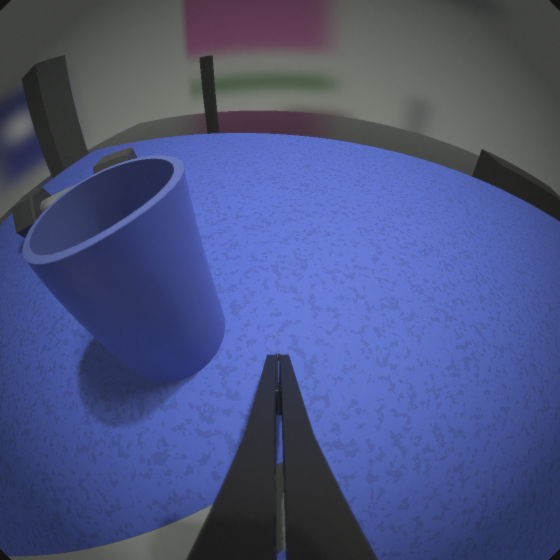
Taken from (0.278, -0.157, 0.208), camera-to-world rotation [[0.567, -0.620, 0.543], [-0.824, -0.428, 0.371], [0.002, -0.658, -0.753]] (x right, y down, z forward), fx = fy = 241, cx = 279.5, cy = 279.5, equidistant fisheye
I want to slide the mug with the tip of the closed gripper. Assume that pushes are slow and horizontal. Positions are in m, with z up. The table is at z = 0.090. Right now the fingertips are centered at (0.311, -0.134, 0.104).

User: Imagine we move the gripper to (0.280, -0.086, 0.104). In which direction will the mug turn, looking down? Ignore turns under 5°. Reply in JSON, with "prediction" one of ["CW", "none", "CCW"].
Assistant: {"prediction": "CW"}

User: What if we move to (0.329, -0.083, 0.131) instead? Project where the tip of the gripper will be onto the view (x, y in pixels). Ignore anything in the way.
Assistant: (214, 255)

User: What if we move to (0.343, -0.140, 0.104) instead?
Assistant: (324, 322)
